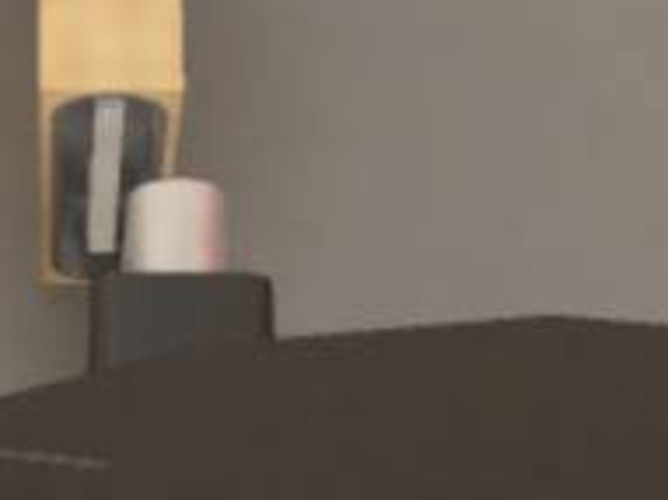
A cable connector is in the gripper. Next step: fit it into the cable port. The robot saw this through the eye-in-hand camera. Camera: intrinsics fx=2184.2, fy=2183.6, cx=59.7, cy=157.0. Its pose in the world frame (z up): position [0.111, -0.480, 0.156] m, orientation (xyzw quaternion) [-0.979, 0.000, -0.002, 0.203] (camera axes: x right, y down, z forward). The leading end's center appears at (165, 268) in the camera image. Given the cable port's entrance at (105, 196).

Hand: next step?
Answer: Shift the cable connector 4.0 mm to the left. Then slide it straight in.
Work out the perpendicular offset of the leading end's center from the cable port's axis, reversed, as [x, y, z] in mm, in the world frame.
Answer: [-4.0, 0.0, -0.5]
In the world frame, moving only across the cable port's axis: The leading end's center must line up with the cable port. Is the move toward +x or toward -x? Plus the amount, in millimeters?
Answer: -x, 4.0 mm
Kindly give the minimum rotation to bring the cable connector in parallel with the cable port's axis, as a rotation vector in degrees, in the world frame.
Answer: [0, 0, 0]
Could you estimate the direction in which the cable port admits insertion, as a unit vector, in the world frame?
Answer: [0.00, 1.00, 0.00]
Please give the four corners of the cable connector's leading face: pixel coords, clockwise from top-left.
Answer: (129, 178), (226, 178), (195, 343), (116, 343)
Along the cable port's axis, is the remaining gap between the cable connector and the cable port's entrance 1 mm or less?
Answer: No
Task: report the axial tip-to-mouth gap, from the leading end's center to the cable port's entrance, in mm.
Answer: 5.4 mm
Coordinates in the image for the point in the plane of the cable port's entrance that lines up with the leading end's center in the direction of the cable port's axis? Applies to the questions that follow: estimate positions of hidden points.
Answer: (164, 193)
